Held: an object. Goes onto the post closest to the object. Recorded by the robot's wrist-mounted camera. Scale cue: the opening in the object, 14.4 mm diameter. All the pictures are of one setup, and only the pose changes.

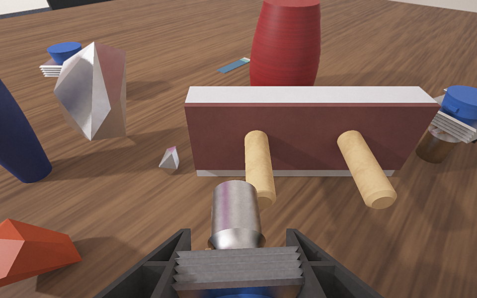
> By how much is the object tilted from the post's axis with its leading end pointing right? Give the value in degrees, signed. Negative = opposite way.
-2.5
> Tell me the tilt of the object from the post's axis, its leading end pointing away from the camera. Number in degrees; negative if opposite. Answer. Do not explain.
-0.2
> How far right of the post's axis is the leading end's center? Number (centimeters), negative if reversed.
-1.1
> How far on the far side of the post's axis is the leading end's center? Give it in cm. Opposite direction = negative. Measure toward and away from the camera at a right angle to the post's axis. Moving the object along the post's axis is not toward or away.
-0.8
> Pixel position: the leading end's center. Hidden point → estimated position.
(234, 194)

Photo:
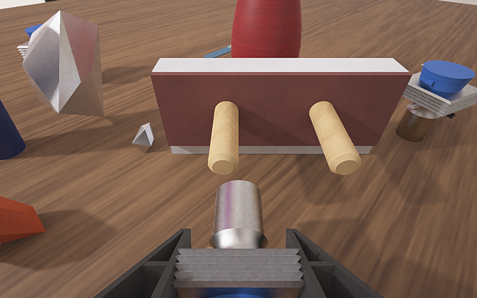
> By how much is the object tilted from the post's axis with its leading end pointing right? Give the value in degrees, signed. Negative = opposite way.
0.1
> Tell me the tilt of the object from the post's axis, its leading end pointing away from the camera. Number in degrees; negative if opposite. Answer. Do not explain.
0.0
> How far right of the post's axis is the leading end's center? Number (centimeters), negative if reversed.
0.7
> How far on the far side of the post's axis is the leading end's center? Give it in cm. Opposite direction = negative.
0.6
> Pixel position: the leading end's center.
(238, 194)

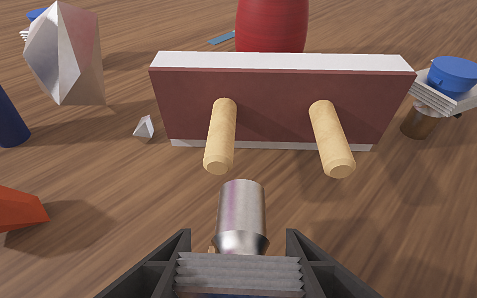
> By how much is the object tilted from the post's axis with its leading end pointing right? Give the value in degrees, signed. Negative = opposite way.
0.3
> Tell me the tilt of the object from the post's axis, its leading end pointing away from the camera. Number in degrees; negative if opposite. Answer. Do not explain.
0.3
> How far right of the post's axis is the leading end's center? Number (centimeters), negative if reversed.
1.1
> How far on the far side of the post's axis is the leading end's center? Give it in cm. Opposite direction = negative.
0.2
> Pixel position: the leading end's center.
(242, 192)

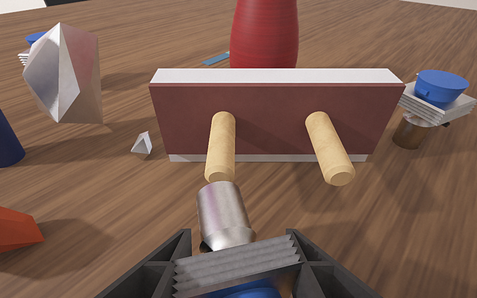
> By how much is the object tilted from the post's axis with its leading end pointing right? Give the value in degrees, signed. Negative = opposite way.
-13.1
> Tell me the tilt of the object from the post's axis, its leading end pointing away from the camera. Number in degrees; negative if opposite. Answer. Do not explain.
1.8
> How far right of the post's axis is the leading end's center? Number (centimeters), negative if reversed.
0.0
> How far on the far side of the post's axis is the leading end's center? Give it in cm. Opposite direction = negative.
0.2
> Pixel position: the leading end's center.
(218, 195)

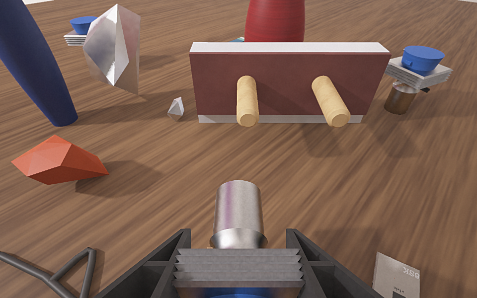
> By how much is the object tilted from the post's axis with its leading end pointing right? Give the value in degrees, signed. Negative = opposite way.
-0.2
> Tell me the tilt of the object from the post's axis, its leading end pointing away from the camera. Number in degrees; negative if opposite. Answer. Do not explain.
0.5
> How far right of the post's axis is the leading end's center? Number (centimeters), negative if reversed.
-0.5
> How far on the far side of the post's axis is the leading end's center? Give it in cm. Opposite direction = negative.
-0.1
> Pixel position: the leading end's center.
(238, 194)

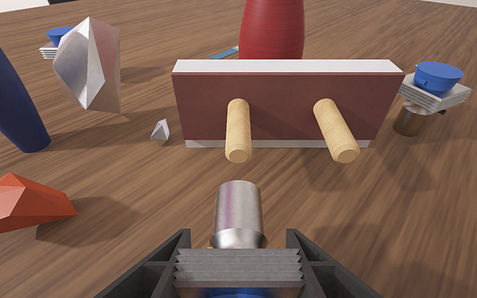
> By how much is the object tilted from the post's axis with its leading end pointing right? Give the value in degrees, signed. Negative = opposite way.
0.0
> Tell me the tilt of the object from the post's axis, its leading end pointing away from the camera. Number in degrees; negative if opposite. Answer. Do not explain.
0.0
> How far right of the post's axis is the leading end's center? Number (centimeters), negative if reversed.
0.0
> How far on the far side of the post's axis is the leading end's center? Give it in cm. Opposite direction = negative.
0.0
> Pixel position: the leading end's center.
(238, 194)

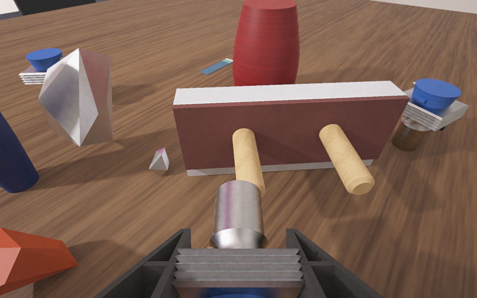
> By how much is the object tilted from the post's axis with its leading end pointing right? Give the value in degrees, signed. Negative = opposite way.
4.5
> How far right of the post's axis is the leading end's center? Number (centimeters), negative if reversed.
-0.6
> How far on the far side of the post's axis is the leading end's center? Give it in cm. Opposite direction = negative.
-1.1
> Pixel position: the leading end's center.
(238, 194)
